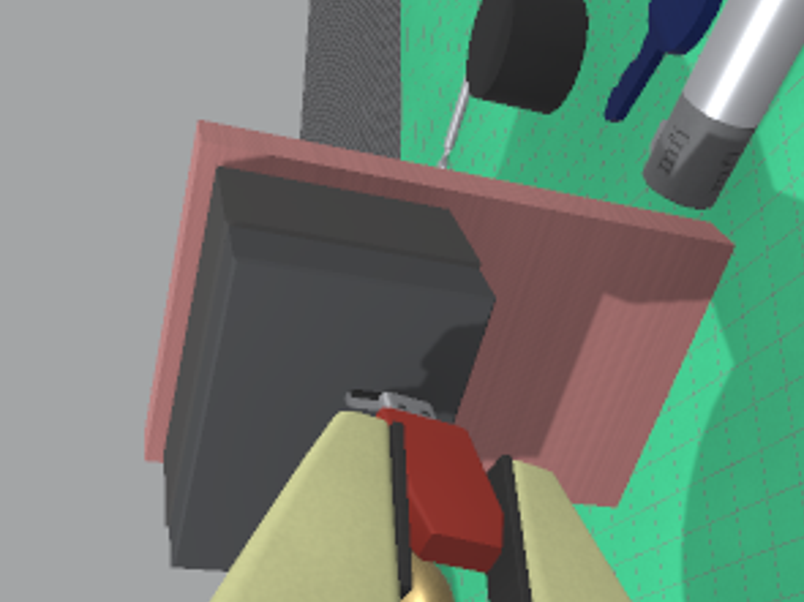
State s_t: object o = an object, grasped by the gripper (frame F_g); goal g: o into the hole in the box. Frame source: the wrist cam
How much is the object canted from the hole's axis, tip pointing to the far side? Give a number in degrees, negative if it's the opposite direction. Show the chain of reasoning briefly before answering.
If it were straight, the object would be seen about 35° from end-on
It's seen about 38° from end-on
Its tail end leans 38 - 35 = 3° to the far side, so its tip points to the near side
=> -3

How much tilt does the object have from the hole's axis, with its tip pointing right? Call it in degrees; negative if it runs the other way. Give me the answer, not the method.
0

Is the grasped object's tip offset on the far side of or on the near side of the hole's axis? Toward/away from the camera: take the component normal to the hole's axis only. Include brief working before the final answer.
Tip at (404,403), hole at (375,401)
Gap along the axis ≈ 0.3 mm
Pushed straight in, it lands at (404,402)
Its miss has a component of 10.7 px to the far side
Scale that way ≈ 5.83 px/mm
Offset = 10.7 / 5.83 = 1.8 mm
=> Far side
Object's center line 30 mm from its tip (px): (458,547)
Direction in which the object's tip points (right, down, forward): [-0.22, -0.59, 0.78]
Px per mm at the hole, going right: 7.1
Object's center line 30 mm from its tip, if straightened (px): (454,537)
